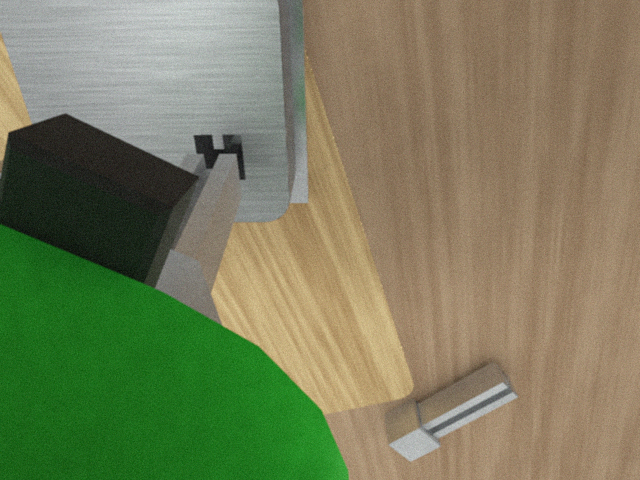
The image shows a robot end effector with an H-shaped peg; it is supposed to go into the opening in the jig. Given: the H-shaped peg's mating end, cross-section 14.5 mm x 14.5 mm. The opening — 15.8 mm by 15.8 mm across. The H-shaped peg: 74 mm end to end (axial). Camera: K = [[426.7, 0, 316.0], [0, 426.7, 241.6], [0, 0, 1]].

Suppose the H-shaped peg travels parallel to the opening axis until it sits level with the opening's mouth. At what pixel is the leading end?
x=227, y=156
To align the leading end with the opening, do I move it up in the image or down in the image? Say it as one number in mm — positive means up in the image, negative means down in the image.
-0.4
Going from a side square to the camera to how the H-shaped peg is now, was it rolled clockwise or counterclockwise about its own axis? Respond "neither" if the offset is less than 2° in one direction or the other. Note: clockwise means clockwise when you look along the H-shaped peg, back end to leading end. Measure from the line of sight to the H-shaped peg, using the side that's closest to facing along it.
counterclockwise
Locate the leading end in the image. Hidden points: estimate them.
x=215, y=175
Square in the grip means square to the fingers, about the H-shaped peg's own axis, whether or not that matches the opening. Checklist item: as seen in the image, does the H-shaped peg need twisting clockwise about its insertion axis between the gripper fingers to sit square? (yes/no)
Yes
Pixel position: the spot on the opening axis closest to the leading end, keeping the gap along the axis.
x=207, y=176
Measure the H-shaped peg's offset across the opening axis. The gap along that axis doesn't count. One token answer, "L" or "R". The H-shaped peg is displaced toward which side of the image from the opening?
R
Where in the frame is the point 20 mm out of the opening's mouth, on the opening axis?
x=205, y=179
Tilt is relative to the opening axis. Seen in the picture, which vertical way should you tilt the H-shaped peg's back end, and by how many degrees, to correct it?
Up, 8°
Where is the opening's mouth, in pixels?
x=220, y=157
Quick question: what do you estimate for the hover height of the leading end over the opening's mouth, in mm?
17.7 mm
